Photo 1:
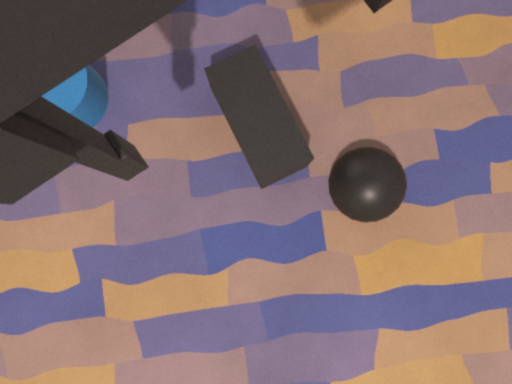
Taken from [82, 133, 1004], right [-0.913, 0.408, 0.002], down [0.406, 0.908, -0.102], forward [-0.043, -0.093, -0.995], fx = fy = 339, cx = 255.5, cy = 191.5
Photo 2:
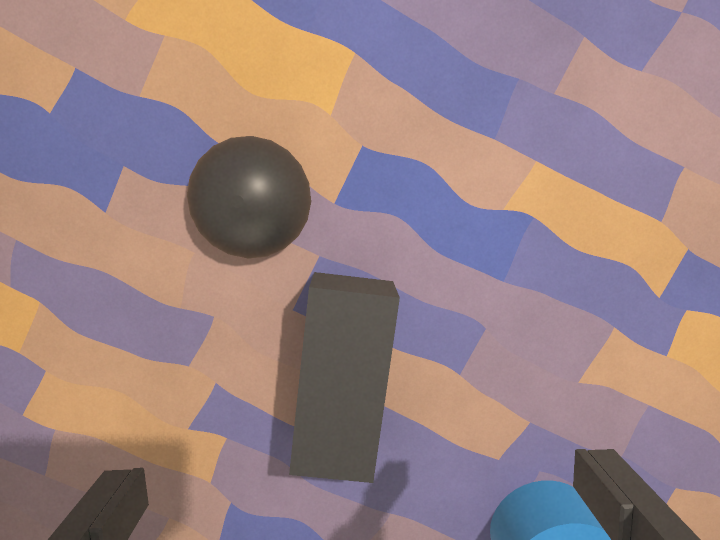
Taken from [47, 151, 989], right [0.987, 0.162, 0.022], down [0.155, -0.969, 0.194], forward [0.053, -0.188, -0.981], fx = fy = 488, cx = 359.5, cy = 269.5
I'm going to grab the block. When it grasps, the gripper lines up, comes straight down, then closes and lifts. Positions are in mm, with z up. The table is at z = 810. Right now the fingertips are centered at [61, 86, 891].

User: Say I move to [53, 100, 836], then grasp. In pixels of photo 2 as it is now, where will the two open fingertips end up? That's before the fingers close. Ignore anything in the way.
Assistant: [195, 338] and [485, 326]

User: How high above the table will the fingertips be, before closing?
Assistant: 26 mm

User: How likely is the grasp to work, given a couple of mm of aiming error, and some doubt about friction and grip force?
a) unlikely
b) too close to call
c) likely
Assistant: b
